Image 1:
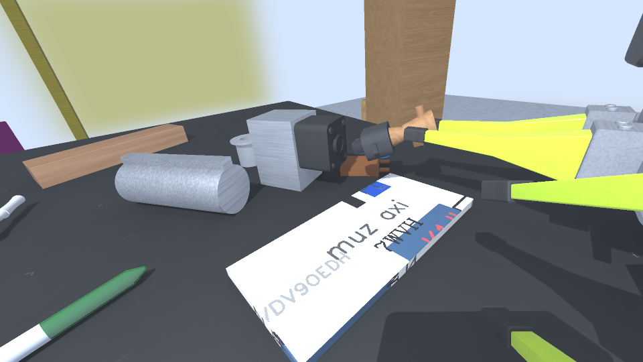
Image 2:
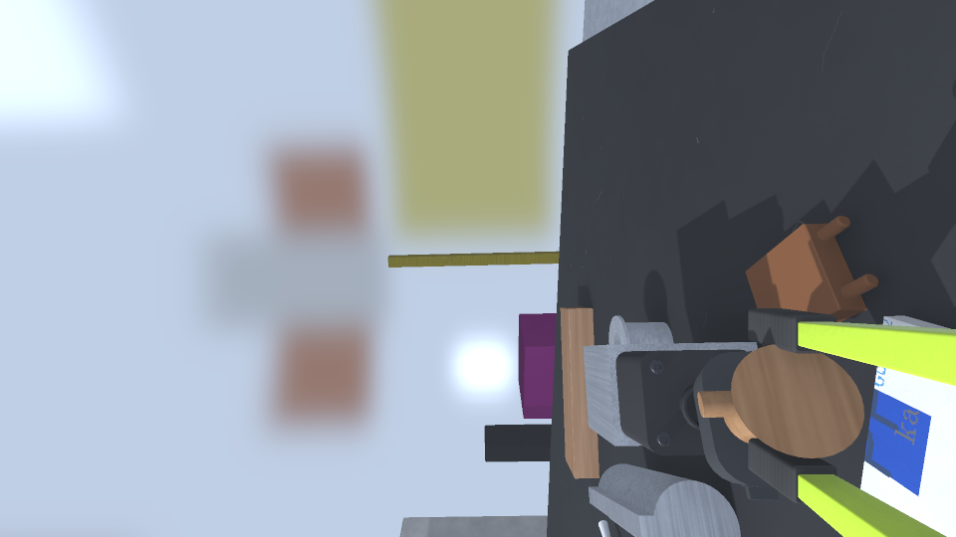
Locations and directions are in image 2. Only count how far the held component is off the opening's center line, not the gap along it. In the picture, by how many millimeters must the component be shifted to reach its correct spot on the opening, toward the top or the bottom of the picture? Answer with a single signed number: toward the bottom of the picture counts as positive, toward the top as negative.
-3 mm

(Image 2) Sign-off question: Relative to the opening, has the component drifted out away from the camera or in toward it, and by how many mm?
Out away from the camera, 2 mm

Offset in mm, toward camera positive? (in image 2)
-2 mm

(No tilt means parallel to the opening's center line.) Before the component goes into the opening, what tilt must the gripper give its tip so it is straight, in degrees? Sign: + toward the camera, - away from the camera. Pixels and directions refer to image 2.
+20°

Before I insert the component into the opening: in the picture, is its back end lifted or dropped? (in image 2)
Lifted

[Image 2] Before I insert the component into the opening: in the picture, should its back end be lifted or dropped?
Dropped
